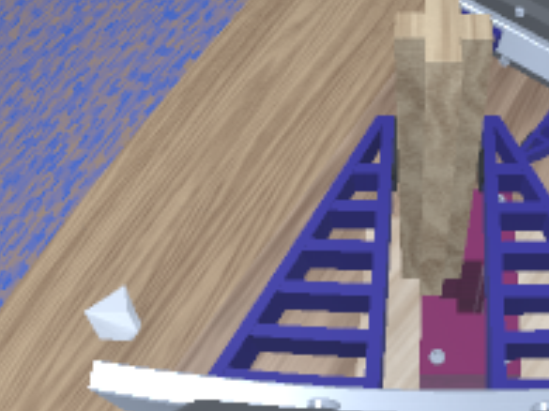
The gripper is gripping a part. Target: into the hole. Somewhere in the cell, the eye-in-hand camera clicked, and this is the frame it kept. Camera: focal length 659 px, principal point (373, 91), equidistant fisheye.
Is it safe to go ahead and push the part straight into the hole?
No. Move the part 12.9 mm to the right and 6.2 mm further from the camera. Then slide it straight in.
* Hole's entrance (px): (470, 285)
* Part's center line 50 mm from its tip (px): (436, 176)
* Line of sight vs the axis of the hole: 23 degrees
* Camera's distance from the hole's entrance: 21.9 cm
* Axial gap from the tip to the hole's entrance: 23.8 mm
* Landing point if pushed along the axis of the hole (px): (429, 299)
